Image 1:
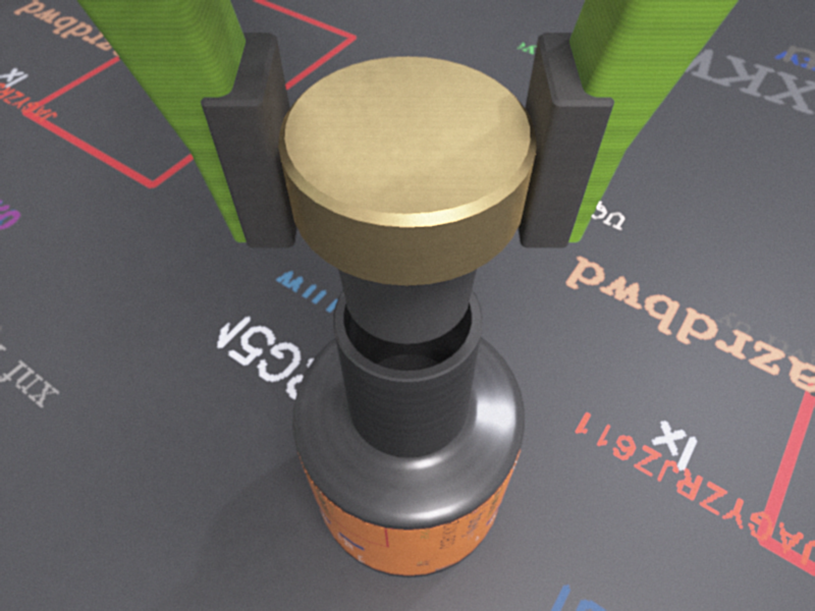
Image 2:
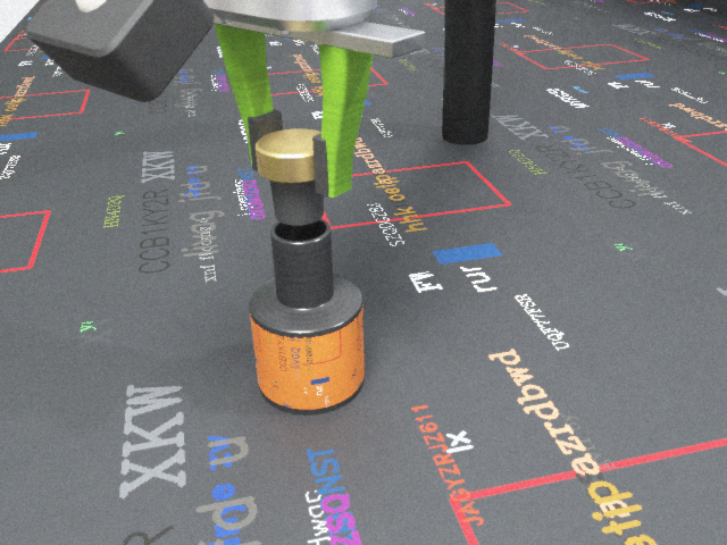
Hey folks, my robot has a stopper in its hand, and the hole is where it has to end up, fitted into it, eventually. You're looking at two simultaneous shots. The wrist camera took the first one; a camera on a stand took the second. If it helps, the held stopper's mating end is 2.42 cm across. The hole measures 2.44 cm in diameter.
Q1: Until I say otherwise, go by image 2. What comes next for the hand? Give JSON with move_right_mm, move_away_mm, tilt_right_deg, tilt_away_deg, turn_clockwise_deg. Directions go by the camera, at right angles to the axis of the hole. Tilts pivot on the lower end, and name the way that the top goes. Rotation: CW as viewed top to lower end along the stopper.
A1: {"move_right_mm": 0.1, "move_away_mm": 0.1, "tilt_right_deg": 0, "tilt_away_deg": 0, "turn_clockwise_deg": 0}
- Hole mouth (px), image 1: (407,314)
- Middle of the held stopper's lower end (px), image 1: (407,290)
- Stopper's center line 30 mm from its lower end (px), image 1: (407,159)
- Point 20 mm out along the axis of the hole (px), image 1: (407,243)
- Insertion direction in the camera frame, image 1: [0.01, 0.59, 0.81]
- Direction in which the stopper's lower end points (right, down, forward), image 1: [0.00, 0.58, 0.81]
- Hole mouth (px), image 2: (300,228)
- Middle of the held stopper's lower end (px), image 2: (299,214)
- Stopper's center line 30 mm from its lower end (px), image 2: (295,153)
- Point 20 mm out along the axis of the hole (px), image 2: (297,189)
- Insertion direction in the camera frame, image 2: [0.03, 0.86, 0.50]
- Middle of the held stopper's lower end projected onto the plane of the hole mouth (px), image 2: (300,228)
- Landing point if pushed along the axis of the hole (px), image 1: (407,315)

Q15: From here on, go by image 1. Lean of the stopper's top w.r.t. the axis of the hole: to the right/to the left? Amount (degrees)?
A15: 0 deg
